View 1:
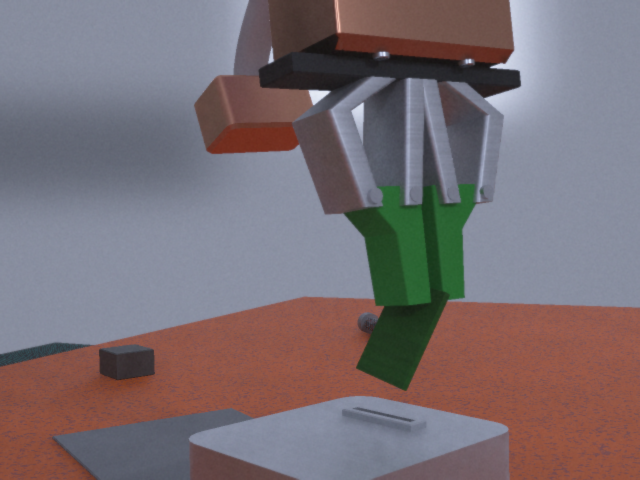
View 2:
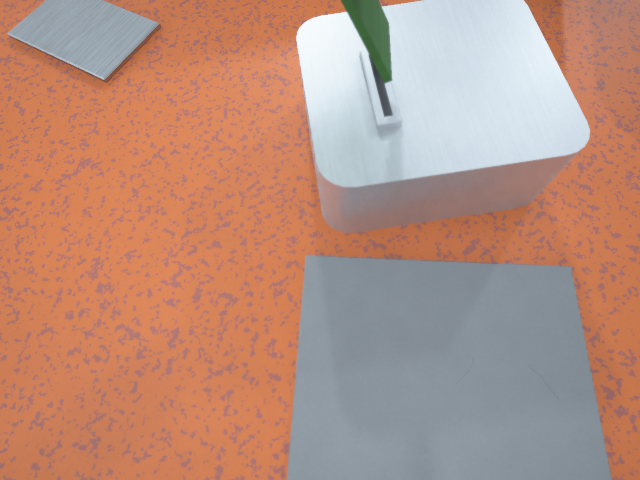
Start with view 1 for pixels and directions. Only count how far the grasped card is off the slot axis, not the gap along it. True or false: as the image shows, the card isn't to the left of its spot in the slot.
False
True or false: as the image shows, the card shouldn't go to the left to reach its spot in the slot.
True
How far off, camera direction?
1 mm too close to the camera.
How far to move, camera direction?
1 mm away from the camera.
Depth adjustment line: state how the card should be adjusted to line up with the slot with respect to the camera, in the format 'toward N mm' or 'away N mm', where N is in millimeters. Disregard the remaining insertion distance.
away 1 mm
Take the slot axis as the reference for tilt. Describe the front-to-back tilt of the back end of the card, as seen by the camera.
Leaning away from the camera
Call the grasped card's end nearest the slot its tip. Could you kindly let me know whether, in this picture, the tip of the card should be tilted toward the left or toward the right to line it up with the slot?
The tip should be tilted toward the right.
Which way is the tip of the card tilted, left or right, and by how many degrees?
Left, 25.9 degrees
